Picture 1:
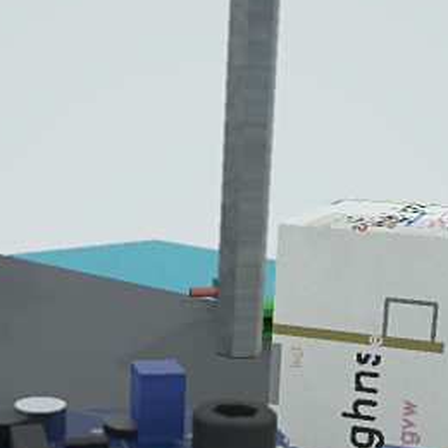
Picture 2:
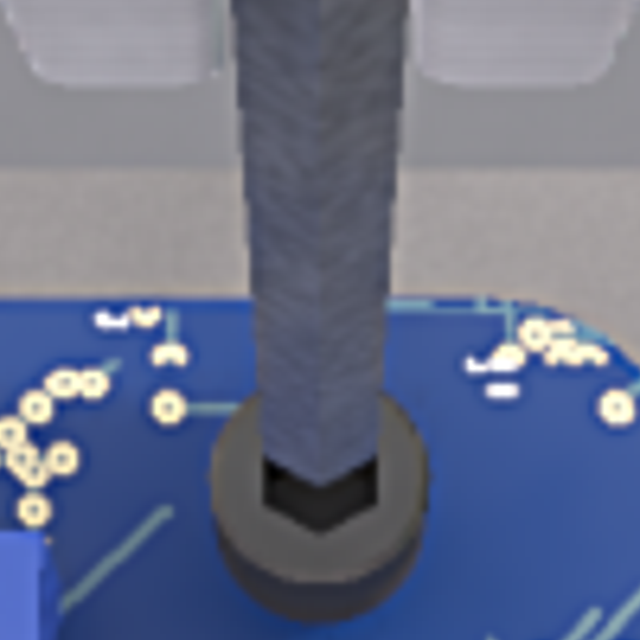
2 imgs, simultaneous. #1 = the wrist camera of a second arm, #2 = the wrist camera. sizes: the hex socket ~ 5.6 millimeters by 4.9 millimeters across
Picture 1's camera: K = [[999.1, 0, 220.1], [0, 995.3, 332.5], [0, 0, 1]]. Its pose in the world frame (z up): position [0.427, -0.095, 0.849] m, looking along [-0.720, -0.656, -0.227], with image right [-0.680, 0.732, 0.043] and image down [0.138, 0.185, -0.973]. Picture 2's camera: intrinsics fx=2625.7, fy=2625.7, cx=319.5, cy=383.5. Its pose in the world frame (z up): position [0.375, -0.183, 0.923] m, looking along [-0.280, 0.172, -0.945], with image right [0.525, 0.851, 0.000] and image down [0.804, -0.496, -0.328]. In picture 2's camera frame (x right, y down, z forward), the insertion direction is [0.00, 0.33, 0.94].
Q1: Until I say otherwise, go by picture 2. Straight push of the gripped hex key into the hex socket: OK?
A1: Yes. It's lined up and straight, so push it straight in.
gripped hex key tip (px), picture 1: (237, 354)
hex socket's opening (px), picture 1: (235, 410)
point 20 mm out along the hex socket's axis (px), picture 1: (243, 232)
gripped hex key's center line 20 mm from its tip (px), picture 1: (246, 171)
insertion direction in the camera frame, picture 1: [-0.04, 0.97, 0.23]
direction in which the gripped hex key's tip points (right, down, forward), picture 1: [-0.04, 0.97, 0.23]
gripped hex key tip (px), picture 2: (319, 425)
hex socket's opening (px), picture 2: (319, 473)
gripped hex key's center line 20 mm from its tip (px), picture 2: (319, 237)
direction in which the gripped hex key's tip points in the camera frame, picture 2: [0.00, 0.33, 0.94]
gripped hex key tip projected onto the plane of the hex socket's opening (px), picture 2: (319, 473)
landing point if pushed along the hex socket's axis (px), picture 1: (235, 410)
